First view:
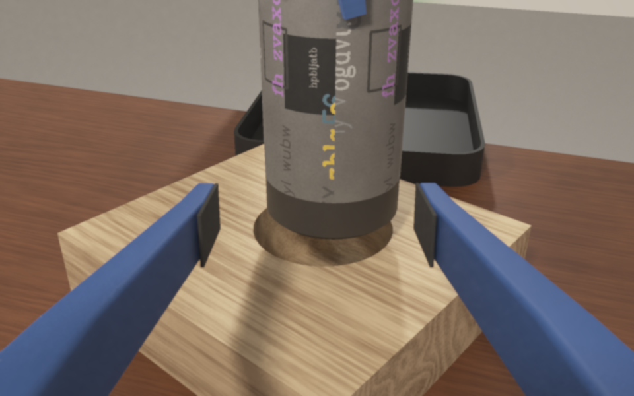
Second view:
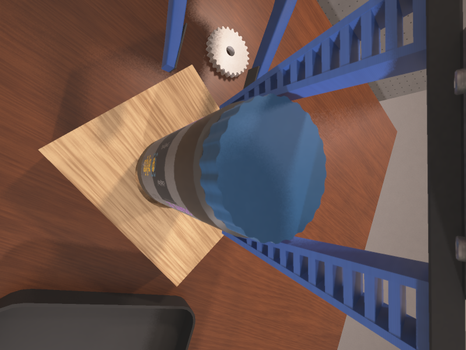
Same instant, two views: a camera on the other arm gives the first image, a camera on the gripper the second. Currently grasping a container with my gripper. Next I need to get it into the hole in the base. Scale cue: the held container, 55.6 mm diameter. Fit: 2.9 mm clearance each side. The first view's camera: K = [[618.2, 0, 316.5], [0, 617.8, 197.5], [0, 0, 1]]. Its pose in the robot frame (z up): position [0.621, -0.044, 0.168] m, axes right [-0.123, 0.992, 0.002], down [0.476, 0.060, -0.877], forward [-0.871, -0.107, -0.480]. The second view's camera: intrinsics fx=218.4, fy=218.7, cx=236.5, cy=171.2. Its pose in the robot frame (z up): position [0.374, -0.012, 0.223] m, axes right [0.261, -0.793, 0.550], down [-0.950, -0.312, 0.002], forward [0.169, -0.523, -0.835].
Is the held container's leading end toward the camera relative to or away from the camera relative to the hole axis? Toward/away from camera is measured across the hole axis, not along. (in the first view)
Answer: Toward
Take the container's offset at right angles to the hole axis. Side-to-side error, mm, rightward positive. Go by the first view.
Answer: 3.8 mm
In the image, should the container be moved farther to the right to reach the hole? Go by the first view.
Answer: No
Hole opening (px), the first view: x=322, y=226
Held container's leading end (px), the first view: x=331, y=206
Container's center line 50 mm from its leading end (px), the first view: x=333, y=95
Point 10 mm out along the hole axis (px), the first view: x=323, y=206
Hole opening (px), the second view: x=172, y=173
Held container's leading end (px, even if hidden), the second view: x=172, y=170
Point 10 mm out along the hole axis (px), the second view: x=175, y=174
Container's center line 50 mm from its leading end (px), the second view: x=195, y=170
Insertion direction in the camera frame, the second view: [-0.55, 0.00, 0.84]
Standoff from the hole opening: 11.1 mm
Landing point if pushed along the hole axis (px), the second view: x=168, y=170
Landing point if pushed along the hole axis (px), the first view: x=331, y=228
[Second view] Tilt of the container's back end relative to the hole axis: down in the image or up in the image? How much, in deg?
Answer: 0°
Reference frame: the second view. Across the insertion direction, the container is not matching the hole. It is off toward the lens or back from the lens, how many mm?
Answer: Toward the lens, 3.3 mm.
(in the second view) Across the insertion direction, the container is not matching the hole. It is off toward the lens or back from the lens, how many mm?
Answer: Toward the lens, 3.3 mm.
